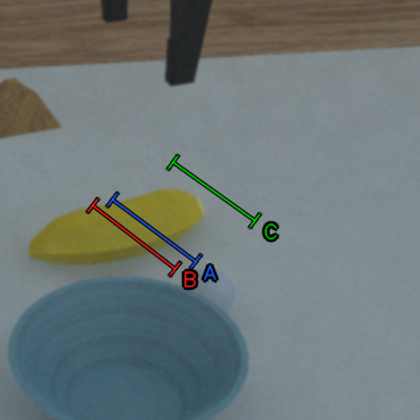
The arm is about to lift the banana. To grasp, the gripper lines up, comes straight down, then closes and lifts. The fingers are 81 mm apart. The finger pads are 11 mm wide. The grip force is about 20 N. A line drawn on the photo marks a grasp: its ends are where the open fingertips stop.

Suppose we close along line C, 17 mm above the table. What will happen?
The fingers miss it, and close on air.
